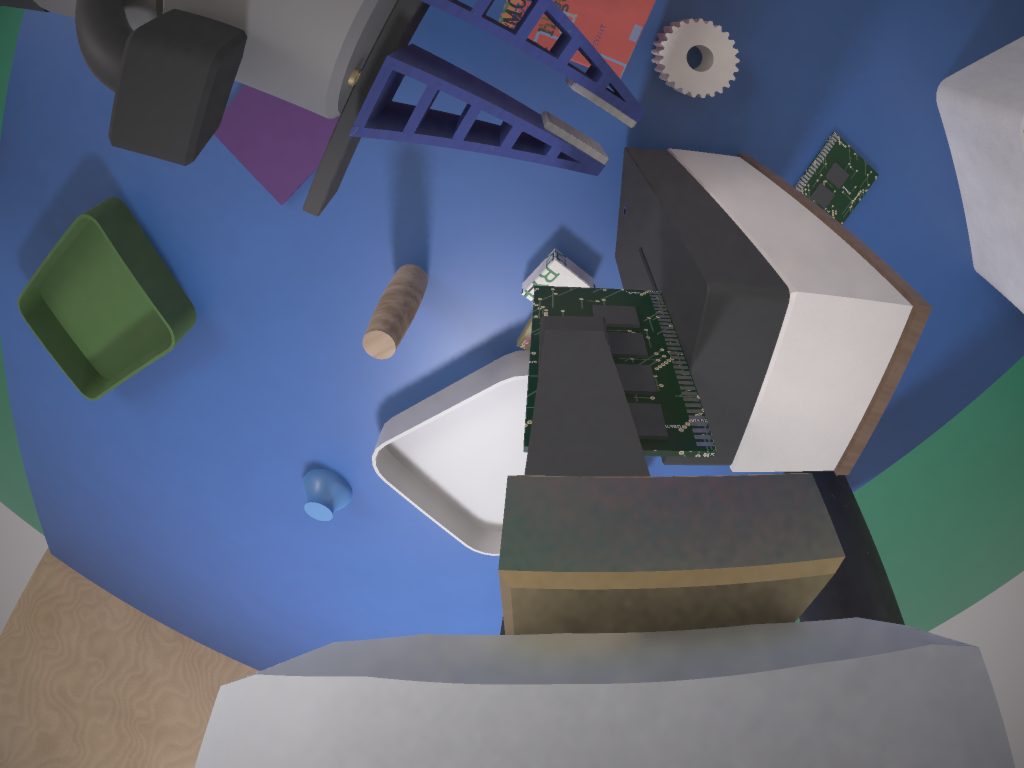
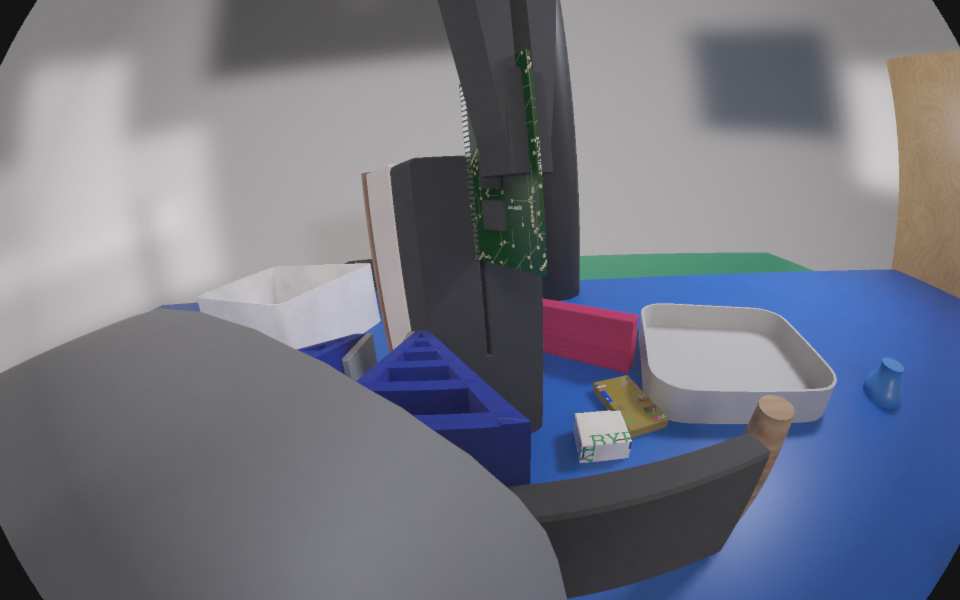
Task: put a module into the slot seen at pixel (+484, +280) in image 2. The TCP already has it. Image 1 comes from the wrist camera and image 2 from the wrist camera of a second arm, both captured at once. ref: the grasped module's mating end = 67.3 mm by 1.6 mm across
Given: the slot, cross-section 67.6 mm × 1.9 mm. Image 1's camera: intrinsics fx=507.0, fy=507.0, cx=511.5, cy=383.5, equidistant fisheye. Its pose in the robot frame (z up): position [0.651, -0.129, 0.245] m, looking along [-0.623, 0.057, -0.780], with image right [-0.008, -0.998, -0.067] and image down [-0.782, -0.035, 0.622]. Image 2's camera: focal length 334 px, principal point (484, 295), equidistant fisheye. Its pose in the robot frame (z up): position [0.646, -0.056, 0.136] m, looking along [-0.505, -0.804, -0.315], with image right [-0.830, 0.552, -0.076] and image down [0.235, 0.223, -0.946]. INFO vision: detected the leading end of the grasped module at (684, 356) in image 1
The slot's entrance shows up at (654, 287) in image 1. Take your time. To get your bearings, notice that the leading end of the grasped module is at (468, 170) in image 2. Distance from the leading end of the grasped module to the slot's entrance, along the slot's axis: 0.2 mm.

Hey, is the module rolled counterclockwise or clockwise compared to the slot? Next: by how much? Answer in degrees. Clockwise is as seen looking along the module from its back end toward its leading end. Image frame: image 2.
Counterclockwise, 1 degree

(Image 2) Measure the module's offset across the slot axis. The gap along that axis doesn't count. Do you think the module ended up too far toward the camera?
Yes

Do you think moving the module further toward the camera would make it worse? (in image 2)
Yes

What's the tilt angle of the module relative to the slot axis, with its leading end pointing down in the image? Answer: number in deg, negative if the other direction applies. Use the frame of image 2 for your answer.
0
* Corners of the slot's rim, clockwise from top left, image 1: (639, 244), (675, 341), (674, 347), (639, 249)
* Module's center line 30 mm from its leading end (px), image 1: (564, 352)
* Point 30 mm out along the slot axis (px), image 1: (561, 282)
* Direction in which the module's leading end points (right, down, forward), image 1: [1.00, 0.04, -0.06]
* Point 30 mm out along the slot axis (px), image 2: (534, 297)
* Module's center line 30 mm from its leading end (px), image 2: (520, 162)
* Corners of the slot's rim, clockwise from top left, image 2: (475, 197), (479, 196), (491, 352), (488, 353)
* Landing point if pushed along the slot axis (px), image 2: (468, 170)
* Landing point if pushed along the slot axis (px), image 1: (684, 356)

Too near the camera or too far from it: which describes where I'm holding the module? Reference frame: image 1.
Too near the camera.

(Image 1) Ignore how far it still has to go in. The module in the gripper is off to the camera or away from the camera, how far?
To the camera, 38.8 mm.
